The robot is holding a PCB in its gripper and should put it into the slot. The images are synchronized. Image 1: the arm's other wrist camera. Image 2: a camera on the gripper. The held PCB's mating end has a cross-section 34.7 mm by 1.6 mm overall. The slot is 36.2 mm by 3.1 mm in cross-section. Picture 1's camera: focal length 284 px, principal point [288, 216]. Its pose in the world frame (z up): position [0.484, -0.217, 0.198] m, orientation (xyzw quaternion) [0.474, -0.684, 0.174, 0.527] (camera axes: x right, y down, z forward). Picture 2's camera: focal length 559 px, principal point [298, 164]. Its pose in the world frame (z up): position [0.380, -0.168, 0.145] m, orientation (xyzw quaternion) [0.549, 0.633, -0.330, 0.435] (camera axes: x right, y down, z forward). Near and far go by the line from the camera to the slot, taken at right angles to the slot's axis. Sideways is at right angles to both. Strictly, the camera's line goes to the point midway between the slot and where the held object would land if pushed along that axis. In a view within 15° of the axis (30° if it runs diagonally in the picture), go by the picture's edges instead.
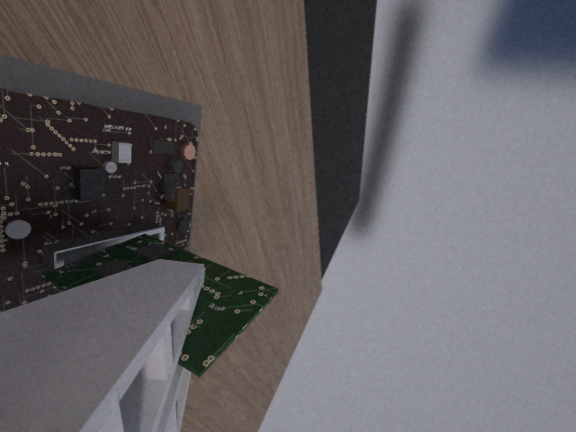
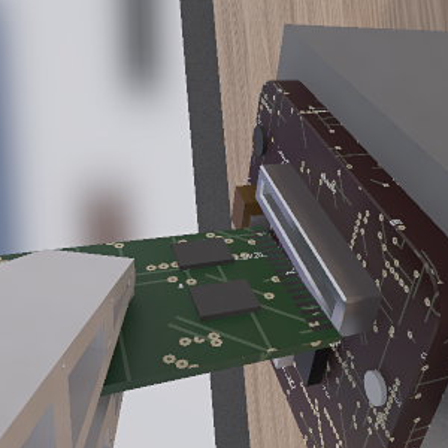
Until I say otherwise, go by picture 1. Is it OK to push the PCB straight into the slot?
No. Twist the PCB 8.0 deg clockwise, as seen from its tail end. Move the PCB 4 mm toward the top of the picture and 7 mm to the far side. Then slide it straight in.
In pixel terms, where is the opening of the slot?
[119, 247]
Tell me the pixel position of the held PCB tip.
[100, 252]
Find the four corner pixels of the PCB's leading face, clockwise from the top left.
[41, 274], [144, 233], [144, 236], [42, 278]
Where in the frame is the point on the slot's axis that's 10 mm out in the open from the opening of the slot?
[137, 256]
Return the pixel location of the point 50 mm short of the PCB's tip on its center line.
[213, 308]
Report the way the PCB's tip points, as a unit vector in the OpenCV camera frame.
[-0.88, -0.26, 0.38]
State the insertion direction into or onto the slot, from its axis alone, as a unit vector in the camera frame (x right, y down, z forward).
[-0.88, -0.26, 0.38]
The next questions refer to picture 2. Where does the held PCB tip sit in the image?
[297, 276]
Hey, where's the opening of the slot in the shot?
[292, 240]
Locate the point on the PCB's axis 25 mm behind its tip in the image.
[154, 298]
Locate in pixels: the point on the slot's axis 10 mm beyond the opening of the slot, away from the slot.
[241, 246]
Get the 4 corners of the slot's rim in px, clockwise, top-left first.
[262, 182], [334, 301], [330, 315], [260, 194]
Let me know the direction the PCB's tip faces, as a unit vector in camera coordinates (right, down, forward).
[0.91, -0.06, 0.40]
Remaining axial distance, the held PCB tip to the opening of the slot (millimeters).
2 mm
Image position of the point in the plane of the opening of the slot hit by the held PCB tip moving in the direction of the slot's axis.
[307, 274]
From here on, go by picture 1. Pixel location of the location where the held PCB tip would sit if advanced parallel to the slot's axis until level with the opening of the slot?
[96, 250]
